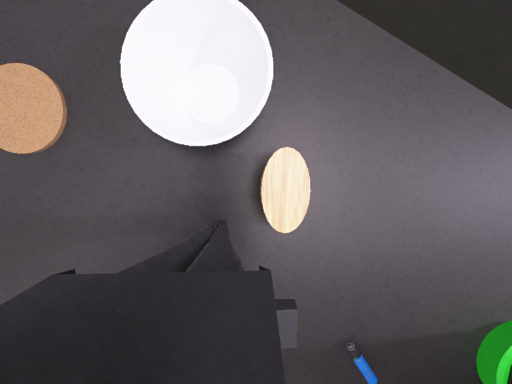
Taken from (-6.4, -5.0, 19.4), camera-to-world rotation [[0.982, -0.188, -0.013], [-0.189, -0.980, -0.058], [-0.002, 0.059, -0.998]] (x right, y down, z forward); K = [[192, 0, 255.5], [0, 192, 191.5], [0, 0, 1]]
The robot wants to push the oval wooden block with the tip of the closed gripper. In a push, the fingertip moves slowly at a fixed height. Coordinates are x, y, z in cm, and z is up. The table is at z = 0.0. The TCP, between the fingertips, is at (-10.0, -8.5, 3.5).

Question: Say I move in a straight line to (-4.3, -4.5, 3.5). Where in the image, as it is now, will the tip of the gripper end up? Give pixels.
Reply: (280, 169)

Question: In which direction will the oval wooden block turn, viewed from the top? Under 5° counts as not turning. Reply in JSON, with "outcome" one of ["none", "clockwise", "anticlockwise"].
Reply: {"outcome": "clockwise"}
